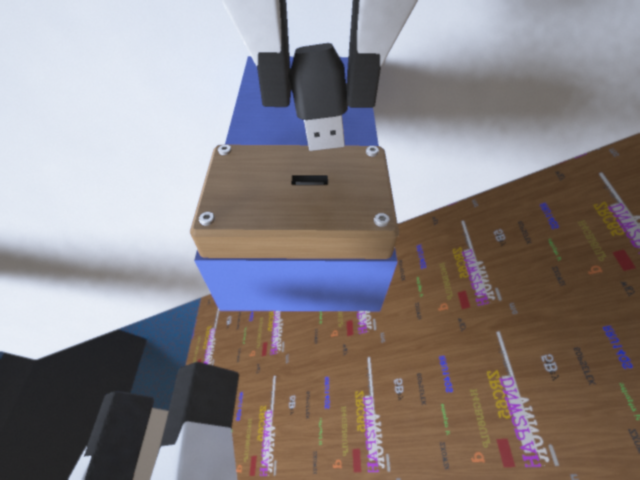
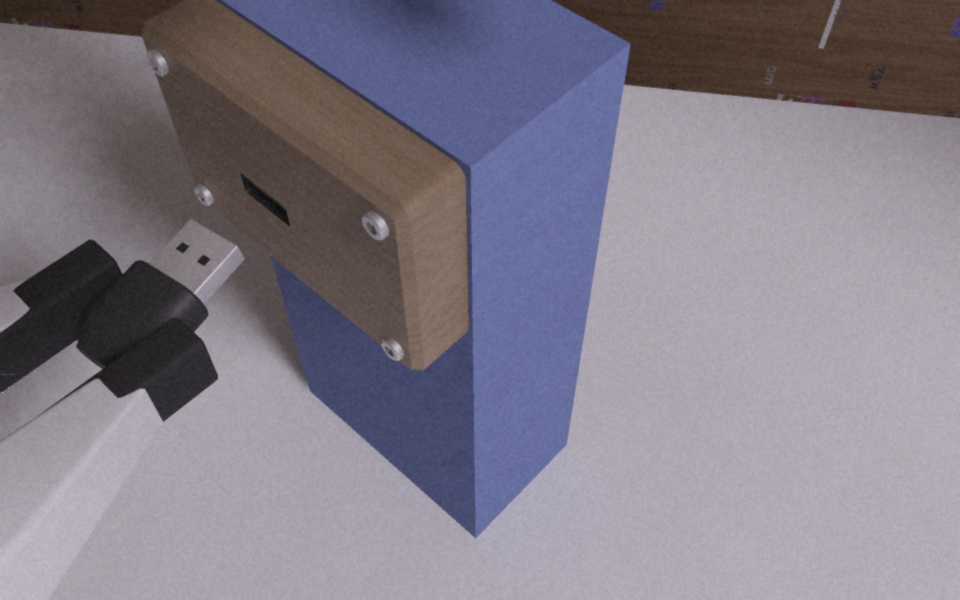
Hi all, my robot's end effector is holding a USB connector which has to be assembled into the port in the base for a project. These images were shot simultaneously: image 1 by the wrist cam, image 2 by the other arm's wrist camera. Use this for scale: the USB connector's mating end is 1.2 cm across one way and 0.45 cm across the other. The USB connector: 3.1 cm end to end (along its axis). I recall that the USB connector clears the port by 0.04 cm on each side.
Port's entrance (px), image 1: (309, 180)
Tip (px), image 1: (327, 145)
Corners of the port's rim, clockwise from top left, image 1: (291, 174), (328, 175), (328, 185), (290, 185)
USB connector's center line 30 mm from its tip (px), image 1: (313, 50)
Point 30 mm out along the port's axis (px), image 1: (308, 100)
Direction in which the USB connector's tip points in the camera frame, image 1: [0.14, 0.70, 0.70]
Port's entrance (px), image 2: (265, 199)
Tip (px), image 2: (218, 238)
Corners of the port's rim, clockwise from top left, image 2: (239, 171), (285, 207), (290, 227), (245, 192)
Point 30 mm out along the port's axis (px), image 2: (122, 298)
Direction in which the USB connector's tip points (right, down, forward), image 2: [0.56, -0.74, 0.37]
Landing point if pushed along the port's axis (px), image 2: (253, 213)
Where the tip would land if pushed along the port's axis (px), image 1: (326, 164)
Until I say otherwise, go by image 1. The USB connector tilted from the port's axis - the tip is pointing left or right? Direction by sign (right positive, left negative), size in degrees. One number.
8
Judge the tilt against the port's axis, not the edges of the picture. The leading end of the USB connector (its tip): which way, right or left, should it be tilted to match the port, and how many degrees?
Left, 8°
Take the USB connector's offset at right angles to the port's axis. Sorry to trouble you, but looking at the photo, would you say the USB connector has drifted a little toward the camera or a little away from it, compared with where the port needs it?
away
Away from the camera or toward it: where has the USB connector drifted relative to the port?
Away from it
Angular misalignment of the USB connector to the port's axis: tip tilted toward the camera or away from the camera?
Toward
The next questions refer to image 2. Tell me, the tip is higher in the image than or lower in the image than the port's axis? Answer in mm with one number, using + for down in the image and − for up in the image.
0.8
